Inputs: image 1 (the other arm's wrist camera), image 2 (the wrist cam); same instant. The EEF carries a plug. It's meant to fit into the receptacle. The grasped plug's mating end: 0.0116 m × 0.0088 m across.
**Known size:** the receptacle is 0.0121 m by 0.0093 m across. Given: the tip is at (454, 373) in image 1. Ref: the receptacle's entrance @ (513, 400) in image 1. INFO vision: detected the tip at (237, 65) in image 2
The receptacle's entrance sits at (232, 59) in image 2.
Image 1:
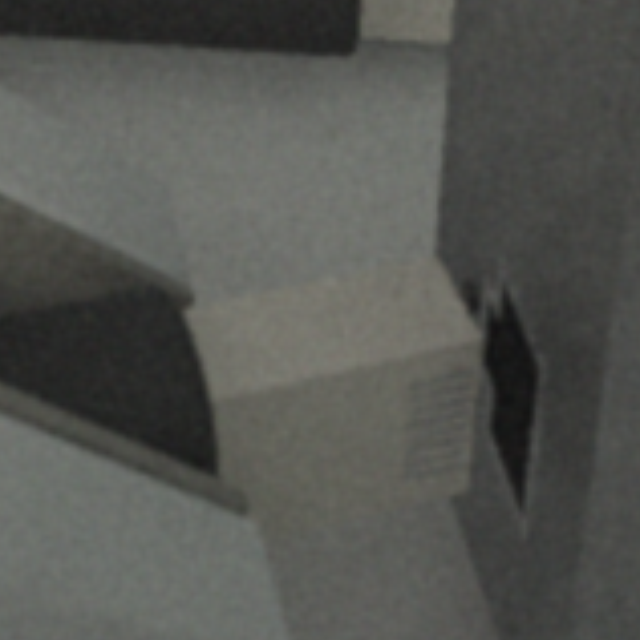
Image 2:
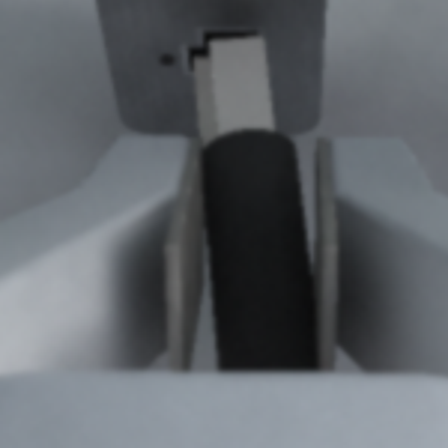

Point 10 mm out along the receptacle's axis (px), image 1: (338, 426)
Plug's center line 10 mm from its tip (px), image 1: (278, 414)
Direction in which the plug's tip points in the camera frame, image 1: [0.94, -0.17, 0.29]
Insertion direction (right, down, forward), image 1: [0.97, -0.11, 0.20]
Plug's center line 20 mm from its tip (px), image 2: (252, 202)
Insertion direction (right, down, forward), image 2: [0.02, -0.89, 0.45]
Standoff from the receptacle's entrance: 3.9 mm
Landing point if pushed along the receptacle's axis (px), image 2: (238, 40)
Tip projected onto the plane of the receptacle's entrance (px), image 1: (524, 363)
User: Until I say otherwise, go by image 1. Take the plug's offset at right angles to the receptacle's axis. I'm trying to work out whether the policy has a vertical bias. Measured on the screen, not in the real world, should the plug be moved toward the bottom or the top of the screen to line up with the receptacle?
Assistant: Bottom
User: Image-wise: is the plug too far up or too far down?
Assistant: Too far up
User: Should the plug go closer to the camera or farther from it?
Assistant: Farther
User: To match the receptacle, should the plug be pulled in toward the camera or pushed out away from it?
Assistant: Pushed out
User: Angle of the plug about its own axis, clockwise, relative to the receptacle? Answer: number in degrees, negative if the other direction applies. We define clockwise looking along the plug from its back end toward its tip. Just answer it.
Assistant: 0
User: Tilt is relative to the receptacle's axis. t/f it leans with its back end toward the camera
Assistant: true
